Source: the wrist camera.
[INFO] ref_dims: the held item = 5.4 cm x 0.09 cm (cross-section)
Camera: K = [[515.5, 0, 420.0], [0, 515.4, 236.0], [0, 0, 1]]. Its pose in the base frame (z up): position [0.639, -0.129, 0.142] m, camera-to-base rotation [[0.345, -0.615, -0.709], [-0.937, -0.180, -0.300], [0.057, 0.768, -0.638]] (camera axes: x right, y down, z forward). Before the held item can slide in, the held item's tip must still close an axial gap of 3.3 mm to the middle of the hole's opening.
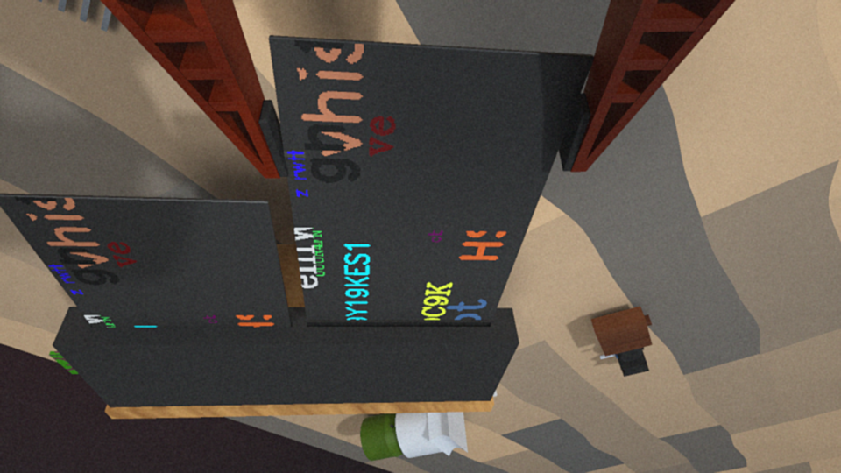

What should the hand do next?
It's lined up and straight, so slide it straight in.
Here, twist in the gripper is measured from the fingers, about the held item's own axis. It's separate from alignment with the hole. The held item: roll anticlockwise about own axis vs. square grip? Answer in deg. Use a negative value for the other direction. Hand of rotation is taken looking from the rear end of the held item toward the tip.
2.7
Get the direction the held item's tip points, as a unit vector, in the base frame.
[-0.97, -0.25, 0.00]
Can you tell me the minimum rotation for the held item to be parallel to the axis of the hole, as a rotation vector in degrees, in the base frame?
[0, 0, 0]
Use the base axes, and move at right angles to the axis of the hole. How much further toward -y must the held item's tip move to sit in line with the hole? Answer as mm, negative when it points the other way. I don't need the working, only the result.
0
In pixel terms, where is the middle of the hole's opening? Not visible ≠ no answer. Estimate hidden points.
[400, 324]
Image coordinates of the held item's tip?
[401, 318]
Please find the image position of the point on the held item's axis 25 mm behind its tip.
[408, 267]
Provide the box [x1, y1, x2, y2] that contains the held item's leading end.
[311, 317, 487, 320]
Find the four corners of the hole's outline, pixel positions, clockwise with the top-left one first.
[309, 322], [487, 322], [488, 326], [309, 326]
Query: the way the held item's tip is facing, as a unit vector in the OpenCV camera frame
[-0.10, 0.64, 0.76]
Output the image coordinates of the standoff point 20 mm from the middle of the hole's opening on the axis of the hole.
[405, 286]
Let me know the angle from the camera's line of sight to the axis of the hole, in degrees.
30.5
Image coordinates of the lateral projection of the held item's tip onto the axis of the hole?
[401, 318]
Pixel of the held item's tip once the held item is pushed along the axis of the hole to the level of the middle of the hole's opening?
[400, 324]
